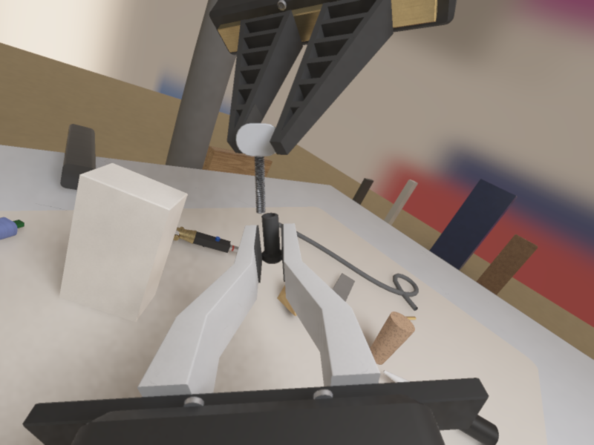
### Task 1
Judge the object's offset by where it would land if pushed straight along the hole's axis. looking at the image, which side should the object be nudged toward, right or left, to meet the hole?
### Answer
right
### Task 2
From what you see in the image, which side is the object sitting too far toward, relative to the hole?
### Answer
The left
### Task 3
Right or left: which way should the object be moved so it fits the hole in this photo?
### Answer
right
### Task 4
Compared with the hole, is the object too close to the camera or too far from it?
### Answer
Too close
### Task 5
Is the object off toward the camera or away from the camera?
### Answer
toward the camera
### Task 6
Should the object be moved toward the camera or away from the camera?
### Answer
away from the camera
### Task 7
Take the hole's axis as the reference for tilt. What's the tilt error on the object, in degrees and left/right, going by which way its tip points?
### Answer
3° left
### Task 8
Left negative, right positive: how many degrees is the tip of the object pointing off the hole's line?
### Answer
-3°
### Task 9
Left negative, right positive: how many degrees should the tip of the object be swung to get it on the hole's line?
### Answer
3°
